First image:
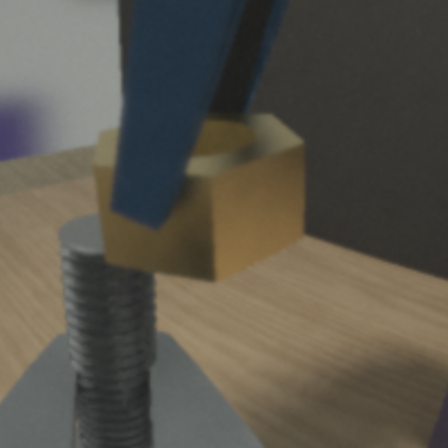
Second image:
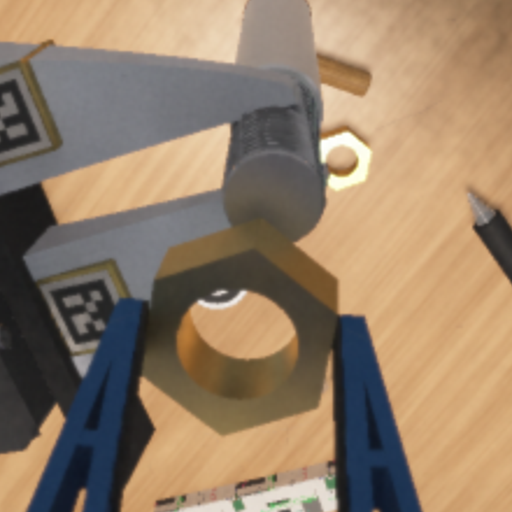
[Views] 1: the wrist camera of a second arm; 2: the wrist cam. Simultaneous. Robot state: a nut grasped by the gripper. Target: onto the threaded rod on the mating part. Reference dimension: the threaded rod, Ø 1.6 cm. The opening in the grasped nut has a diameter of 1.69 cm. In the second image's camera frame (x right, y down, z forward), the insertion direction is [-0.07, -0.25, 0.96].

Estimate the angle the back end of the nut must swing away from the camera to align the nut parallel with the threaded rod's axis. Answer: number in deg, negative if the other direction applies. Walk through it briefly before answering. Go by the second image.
Leading end at x=245, y=308
10 mm back along its center line: x=239, y=335
If it were straight, that would be at x=243, y=339
The difference has a component of 3.3 px closer to the camera
At about 6.22 px/mm, that's 3.3 / 6.22 = 0.5 mm
Its back end leans asin(0.5 / 10) = 3° that way, so its leading end points farther from the camera
Answer: 3
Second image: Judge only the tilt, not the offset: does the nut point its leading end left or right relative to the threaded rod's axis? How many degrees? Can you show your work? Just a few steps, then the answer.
Leading end at x=245, y=308
10 mm back along its center line: x=239, y=335
If it were straight, that would be at x=243, y=339
The difference has a component of 4.3 px left
At about 7.07 px/mm, that's 4.3 / 7.07 = 0.6 mm
Its back end leans asin(0.6 / 10) = 3° that way, so its leading end points right
Answer: Right, 3 deg
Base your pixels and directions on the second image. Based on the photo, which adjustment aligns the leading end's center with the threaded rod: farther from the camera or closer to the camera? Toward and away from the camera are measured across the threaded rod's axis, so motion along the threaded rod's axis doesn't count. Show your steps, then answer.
The second image: leading end at x=245, y=308, threaded rod at x=273, y=200
The first image: leading end at x=199, y=229, threaded rod at x=106, y=229
Let g be the gap along the axis, d the offset away from the second image's camera, and s the offset to the right in the second image
s ≈ -3.5 mm
In the second image it looks 16.4 mm out along the axis: 0.35 g + 0.94 d + 0.03 s = 16.4
In the first image it looks -0.7 mm out along the axis: 0.91 g - 0.18 d + 0.37 s = -0.7
Solving: g = 3.8 mm, d = 16.1 mm
Answer: Closer
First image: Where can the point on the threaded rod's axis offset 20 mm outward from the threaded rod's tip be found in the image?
x=101, y=106
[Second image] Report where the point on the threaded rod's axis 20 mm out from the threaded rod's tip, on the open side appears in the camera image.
x=273, y=252
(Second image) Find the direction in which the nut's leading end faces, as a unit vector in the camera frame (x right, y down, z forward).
[-0.01, -0.20, 0.98]
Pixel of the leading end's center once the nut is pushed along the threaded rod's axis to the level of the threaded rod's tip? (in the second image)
x=246, y=297
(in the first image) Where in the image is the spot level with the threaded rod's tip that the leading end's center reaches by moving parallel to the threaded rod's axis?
x=198, y=253
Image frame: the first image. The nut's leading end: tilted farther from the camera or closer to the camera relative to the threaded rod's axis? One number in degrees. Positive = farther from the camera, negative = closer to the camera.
2
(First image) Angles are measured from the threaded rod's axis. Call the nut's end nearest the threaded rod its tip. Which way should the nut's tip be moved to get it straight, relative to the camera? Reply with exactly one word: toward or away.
toward
